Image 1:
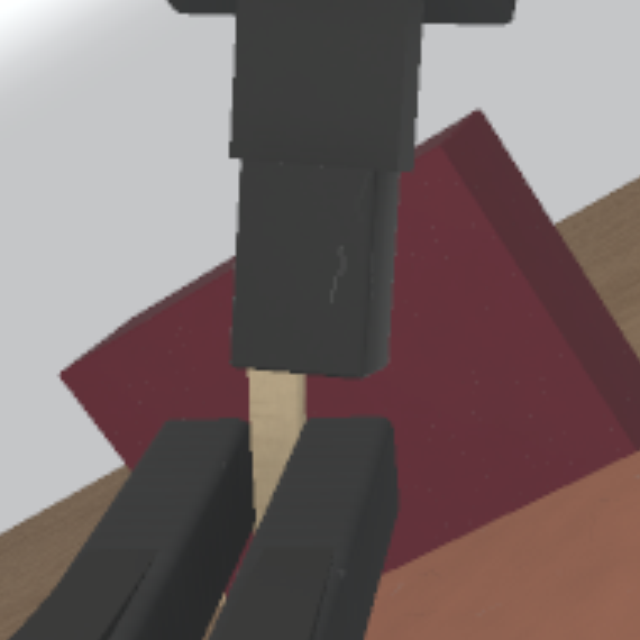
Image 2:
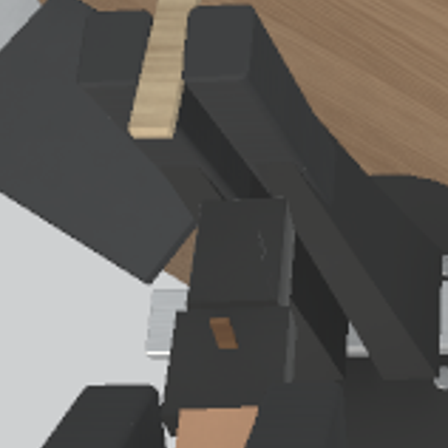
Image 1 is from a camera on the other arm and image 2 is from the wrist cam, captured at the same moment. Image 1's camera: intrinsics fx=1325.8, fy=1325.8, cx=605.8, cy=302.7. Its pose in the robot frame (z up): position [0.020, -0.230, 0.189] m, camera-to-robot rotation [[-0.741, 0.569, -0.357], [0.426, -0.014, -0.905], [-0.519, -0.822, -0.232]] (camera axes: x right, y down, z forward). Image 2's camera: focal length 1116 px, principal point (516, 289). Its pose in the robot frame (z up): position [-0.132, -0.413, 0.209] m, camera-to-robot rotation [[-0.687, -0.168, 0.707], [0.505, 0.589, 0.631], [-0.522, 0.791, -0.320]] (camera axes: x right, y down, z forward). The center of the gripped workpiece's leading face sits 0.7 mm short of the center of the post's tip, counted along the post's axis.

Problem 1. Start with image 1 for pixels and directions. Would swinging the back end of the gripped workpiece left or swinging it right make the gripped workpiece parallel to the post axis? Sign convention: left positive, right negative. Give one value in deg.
5

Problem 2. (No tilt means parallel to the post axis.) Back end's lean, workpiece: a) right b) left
a

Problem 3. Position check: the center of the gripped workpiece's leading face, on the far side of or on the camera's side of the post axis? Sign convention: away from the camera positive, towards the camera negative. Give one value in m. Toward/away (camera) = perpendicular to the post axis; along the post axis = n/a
-0.019

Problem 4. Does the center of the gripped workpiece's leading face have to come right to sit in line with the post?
No

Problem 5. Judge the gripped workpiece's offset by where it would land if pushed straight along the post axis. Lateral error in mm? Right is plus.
3 mm

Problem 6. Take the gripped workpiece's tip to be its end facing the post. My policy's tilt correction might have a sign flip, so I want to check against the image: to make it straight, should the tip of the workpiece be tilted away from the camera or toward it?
The tip should be tilted away from the camera.

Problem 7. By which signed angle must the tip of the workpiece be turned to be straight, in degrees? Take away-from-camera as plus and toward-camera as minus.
+4°
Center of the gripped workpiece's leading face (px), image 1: (310, 367)
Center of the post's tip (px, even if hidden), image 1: (275, 334)
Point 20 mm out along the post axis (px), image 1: (268, 126)
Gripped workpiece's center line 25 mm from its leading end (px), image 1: (328, 68)
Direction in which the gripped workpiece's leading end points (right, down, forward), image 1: [-0.08, 0.99, 0.09]
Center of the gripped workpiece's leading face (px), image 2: (249, 216)
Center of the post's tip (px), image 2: (150, 135)
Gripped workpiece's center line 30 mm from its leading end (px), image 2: (227, 409)
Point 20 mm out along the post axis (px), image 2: (119, 273)
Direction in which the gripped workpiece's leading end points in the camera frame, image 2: [-0.05, -0.81, 0.59]
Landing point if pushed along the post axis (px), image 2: (249, 212)
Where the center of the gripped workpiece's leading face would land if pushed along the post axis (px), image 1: (311, 376)
